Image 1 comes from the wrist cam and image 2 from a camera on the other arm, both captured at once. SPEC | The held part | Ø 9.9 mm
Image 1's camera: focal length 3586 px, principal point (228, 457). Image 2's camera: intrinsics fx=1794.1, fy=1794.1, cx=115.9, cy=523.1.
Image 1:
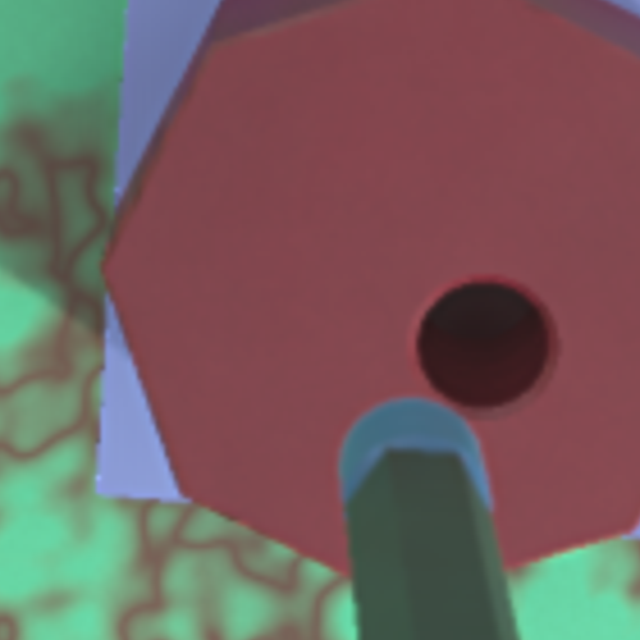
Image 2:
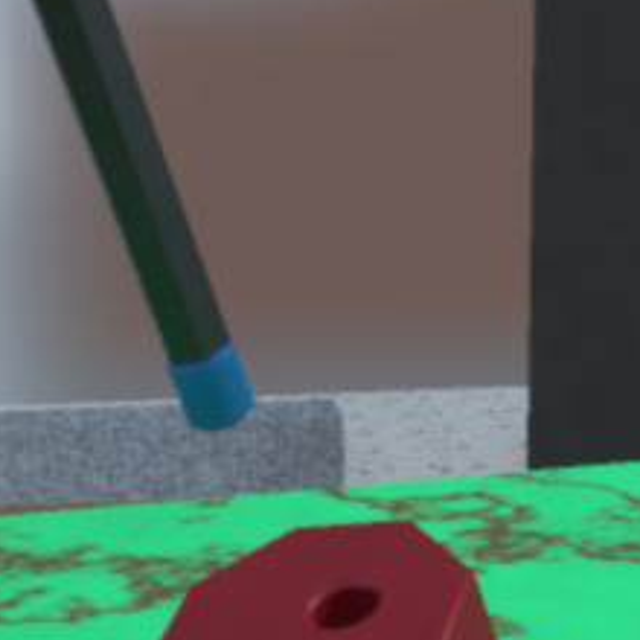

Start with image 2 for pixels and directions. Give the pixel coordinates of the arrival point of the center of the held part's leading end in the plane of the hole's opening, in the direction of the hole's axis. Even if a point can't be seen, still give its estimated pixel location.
(309, 627)
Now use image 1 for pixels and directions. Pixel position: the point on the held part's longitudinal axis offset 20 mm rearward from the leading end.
(424, 553)
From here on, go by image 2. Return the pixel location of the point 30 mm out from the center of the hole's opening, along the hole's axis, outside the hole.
(280, 442)
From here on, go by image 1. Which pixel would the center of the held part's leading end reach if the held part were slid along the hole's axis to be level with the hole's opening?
(405, 321)
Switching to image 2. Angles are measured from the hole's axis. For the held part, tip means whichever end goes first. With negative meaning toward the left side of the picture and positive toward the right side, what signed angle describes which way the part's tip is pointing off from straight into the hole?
-1.7°
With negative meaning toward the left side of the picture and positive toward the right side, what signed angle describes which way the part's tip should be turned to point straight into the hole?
+1.7°
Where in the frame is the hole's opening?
(343, 604)
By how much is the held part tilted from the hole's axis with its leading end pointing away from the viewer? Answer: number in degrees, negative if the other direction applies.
-1.5
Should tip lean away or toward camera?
away
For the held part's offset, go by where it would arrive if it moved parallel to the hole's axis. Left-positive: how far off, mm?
6.1 mm
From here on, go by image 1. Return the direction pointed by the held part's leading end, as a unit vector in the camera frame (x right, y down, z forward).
[0.00, -0.29, 0.96]
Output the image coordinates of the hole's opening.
(482, 347)
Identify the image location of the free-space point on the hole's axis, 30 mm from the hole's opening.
(494, 457)
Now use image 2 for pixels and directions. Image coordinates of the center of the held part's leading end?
(223, 416)
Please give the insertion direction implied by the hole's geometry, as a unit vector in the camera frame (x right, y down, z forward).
[0.36, 0.79, 0.49]
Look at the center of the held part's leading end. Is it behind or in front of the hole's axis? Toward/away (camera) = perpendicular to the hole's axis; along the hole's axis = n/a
in front
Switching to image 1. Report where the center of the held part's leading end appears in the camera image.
(409, 462)
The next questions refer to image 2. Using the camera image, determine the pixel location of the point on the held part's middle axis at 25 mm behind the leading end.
(164, 257)
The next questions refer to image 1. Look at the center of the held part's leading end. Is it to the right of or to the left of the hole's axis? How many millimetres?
6.2 mm left
